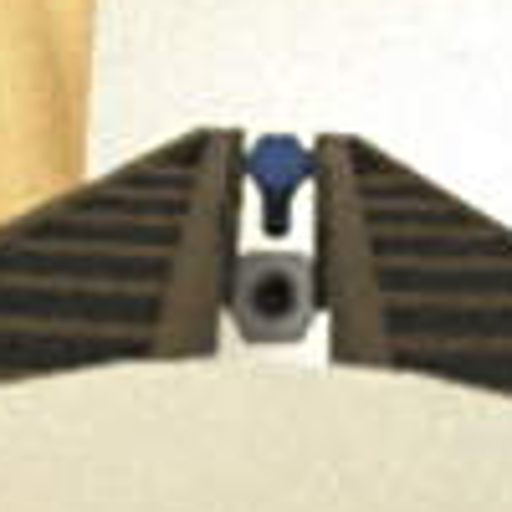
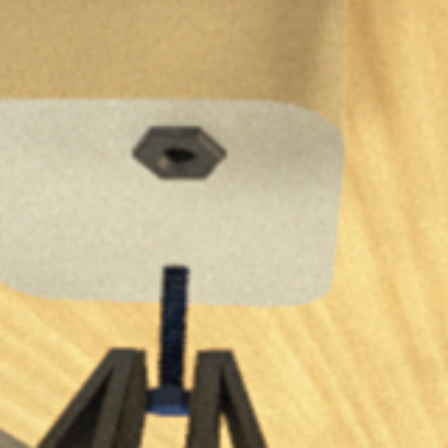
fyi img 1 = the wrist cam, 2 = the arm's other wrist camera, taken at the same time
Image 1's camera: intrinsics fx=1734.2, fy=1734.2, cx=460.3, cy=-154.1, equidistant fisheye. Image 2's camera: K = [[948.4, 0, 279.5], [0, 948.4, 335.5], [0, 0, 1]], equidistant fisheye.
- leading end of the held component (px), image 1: (276, 225)
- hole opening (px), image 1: (274, 295)
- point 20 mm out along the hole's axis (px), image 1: (281, 264)
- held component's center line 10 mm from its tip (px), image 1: (277, 193)
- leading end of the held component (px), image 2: (175, 268)
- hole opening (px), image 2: (178, 159)
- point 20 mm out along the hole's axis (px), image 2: (163, 292)
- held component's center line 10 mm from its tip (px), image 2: (172, 340)
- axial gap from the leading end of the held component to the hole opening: 13.8 mm
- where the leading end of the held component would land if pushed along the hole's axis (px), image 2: (184, 181)
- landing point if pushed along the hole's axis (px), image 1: (271, 249)
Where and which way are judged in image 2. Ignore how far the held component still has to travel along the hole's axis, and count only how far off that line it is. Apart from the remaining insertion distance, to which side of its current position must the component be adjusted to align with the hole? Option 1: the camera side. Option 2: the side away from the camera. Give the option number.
1
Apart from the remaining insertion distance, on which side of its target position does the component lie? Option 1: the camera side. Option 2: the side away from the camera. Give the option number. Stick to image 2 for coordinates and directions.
2
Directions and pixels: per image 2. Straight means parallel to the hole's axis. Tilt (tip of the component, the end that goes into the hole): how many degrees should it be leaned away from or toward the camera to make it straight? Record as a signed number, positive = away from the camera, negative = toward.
8°
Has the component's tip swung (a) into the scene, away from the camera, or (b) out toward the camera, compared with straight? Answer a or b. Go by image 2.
b
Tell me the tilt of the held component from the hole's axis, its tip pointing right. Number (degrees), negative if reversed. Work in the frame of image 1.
2
